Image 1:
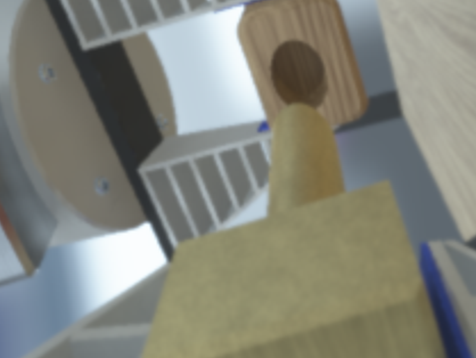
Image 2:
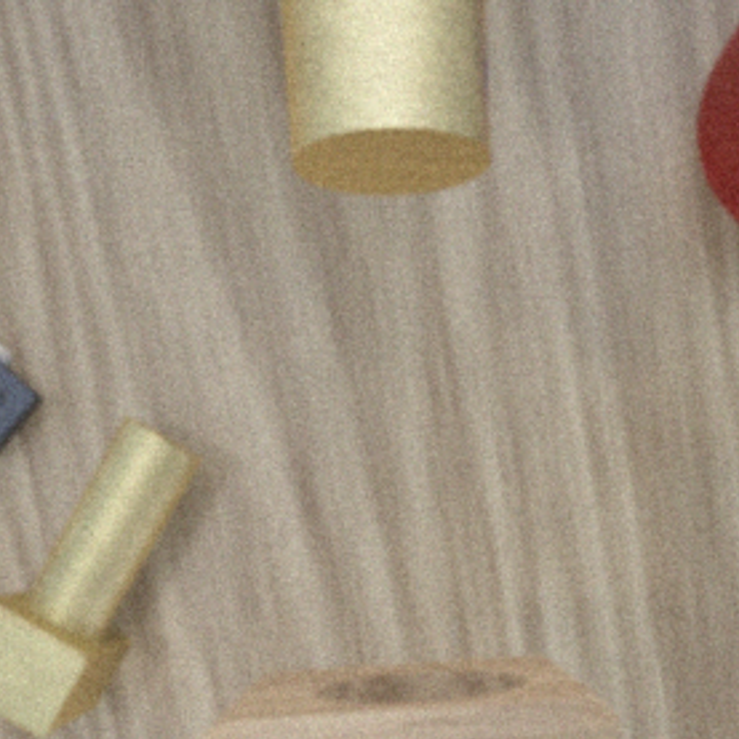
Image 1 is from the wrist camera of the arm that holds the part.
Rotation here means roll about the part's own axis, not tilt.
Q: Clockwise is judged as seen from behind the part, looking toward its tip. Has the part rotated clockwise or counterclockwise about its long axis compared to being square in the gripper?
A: counterclockwise
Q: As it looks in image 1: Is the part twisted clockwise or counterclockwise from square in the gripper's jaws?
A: counterclockwise
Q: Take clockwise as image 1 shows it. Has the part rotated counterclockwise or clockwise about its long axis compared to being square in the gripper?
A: counterclockwise
